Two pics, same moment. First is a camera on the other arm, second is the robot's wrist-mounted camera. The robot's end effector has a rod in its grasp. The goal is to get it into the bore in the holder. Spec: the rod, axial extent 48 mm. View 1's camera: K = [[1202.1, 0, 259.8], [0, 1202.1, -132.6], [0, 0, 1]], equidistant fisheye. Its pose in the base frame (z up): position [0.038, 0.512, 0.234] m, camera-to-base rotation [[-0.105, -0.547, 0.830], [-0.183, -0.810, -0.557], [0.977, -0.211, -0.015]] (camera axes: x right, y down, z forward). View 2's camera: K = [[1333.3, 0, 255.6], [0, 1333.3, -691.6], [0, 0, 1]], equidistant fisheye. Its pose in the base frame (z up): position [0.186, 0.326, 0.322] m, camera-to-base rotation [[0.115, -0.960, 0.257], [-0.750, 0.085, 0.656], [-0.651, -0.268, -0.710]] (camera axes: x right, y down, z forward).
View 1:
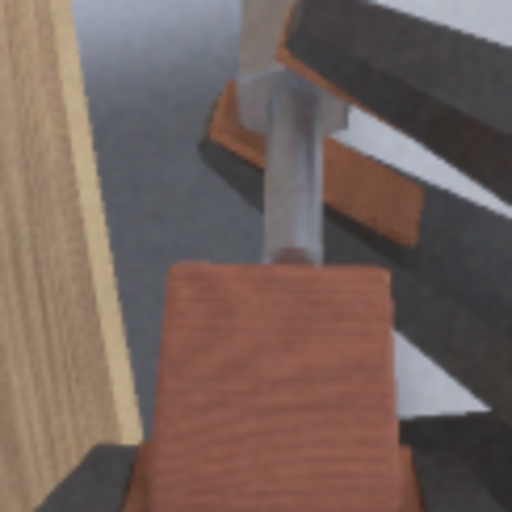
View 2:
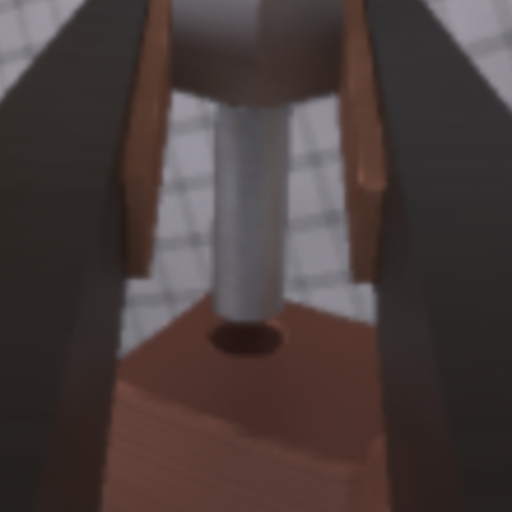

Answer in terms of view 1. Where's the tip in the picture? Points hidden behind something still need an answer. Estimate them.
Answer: (292, 269)
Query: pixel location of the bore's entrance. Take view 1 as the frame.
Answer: (251, 305)
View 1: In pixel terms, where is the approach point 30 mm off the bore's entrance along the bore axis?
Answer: (258, 109)
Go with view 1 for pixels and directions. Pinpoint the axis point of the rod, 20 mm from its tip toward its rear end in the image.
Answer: (293, 141)
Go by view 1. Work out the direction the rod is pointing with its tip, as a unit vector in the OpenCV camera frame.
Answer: [-0.03, 0.57, -0.82]
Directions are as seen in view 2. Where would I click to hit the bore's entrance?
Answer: (247, 335)
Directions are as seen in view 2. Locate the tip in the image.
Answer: (247, 308)
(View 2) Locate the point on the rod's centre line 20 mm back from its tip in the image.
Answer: (253, 134)
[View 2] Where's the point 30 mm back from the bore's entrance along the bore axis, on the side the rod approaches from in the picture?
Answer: (255, 82)
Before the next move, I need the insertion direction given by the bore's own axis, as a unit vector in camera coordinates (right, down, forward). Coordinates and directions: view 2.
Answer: [-0.03, 0.99, -0.16]
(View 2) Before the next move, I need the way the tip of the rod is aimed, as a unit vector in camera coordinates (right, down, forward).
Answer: [-0.03, 0.99, -0.16]
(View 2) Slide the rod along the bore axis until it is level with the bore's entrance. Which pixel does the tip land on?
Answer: (245, 362)
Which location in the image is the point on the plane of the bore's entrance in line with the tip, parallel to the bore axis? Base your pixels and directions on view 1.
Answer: (291, 318)
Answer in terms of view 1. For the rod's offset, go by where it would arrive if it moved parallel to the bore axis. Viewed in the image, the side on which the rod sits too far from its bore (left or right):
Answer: Right
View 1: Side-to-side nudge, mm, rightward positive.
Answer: -4.4 mm
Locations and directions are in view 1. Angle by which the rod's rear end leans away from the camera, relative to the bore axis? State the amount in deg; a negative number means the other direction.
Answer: 0
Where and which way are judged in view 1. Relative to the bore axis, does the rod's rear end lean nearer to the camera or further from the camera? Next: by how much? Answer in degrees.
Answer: 0 deg
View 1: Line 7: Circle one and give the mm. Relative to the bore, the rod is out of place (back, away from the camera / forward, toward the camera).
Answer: Back, away from the camera, 2.5 mm
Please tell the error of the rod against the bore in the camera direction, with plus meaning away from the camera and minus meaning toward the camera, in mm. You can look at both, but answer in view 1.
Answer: +2.5 mm
